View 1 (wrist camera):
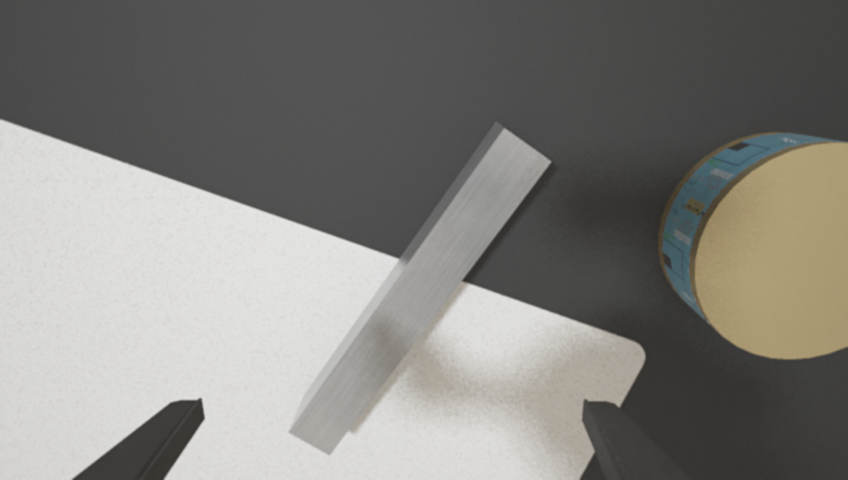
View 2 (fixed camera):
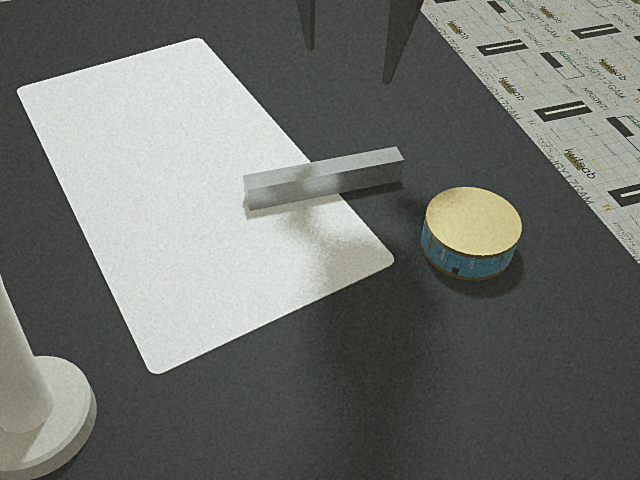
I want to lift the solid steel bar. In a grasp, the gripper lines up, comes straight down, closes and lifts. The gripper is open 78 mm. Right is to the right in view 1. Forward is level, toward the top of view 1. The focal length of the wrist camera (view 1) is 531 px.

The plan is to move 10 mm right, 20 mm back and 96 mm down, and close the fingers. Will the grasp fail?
Yes.

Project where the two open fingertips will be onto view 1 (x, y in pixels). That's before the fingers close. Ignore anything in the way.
(338, 305) and (538, 304)

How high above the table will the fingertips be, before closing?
35 mm

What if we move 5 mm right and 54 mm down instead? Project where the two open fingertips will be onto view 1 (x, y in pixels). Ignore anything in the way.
(293, 301) and (551, 301)

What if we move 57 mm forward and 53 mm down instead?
(259, 109) and (550, 105)

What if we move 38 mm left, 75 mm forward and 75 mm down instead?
(152, 43) and (410, 39)
